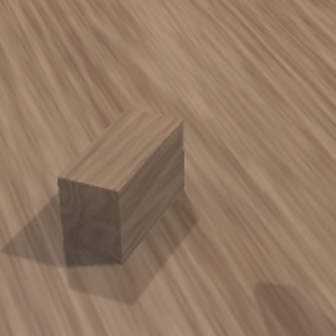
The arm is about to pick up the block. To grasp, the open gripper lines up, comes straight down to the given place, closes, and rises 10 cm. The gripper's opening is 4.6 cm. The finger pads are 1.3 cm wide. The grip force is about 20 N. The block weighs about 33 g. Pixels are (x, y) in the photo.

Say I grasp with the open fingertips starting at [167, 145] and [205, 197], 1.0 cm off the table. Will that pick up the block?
No.
